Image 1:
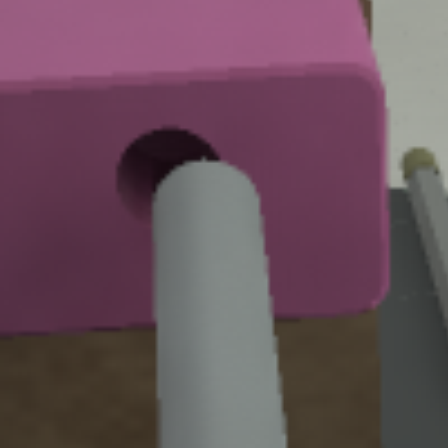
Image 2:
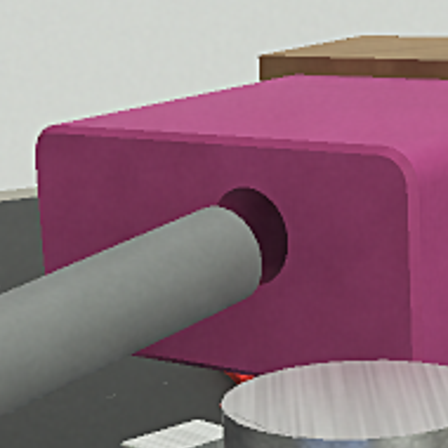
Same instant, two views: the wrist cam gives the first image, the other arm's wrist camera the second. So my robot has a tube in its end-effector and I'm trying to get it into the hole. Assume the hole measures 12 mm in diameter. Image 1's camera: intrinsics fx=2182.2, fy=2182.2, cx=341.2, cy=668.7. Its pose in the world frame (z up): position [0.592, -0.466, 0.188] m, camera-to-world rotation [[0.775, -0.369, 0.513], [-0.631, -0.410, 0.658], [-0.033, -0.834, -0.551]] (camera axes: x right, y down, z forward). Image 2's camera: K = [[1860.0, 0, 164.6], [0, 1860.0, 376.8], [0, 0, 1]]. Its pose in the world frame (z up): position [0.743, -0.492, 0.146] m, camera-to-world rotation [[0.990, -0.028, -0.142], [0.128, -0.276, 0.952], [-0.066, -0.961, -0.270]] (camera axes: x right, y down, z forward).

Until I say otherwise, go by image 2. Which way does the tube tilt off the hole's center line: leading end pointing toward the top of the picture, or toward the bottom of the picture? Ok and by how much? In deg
up, 5 degrees

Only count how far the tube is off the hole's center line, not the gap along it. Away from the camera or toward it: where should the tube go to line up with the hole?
Away from it

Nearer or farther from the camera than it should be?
nearer
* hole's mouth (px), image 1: x=170, y=180
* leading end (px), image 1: x=206, y=209
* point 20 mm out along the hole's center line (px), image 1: x=172, y=250
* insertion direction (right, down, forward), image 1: [-0.08, -0.55, 0.83]
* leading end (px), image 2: x=222, y=254
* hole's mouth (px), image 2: x=248, y=236
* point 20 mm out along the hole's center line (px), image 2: x=136, y=270
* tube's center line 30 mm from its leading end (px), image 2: x=40, y=337
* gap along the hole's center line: 9.2 mm
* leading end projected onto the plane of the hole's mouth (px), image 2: x=273, y=239
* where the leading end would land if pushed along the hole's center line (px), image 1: x=204, y=178
